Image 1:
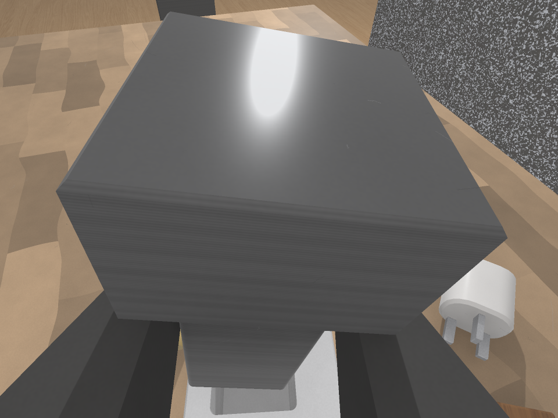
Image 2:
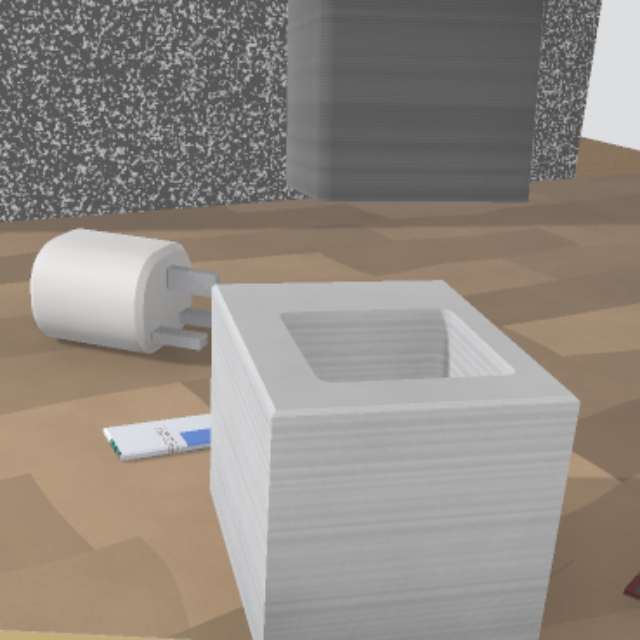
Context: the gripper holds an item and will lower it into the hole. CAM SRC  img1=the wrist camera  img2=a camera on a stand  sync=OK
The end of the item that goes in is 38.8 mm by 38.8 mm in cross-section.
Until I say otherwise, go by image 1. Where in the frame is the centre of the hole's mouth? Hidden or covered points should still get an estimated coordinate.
[253, 365]
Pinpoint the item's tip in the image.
[241, 338]
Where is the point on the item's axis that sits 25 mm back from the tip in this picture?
[246, 314]
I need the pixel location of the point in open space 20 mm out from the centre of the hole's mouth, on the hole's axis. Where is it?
[252, 353]
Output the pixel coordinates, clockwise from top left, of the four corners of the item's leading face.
[202, 294], [284, 300], [285, 389], [187, 386]
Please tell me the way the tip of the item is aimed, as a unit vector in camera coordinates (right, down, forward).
[-0.16, 0.66, 0.74]
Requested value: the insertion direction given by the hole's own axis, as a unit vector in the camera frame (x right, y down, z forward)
[-0.03, 0.66, 0.75]
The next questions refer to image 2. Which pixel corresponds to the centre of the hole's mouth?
[391, 341]
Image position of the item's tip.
[399, 192]
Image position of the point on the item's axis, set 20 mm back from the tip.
[403, 83]
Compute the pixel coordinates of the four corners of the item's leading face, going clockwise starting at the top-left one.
[284, 184], [463, 186], [532, 202], [319, 201]
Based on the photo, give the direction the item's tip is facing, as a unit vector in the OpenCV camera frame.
[-0.02, 0.96, 0.29]
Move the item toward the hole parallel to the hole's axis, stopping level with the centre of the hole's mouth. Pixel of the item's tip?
[385, 349]
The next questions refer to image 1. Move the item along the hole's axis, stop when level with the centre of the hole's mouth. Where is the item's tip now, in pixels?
[244, 361]
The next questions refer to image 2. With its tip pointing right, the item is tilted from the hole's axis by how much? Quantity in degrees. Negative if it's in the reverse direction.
3
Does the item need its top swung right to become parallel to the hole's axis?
Yes
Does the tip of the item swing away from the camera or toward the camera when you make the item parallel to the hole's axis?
Away
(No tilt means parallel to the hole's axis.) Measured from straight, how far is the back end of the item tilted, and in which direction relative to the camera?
7°, away from the camera
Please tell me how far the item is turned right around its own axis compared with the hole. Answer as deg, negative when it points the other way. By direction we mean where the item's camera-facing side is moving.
-3
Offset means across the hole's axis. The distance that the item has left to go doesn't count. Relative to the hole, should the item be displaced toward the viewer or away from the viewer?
Away from the viewer
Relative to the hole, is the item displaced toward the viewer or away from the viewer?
Toward the viewer
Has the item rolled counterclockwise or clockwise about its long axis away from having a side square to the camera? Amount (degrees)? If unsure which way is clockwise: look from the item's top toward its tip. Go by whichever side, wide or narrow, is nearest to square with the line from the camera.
Counterclockwise, 15 deg
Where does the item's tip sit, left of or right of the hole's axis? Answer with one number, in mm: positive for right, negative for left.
-0.9
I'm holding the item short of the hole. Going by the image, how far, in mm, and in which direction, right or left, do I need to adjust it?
0.9 mm, right
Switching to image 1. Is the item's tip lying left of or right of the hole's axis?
Left
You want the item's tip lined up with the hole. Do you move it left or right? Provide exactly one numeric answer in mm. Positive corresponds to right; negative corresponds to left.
3.9
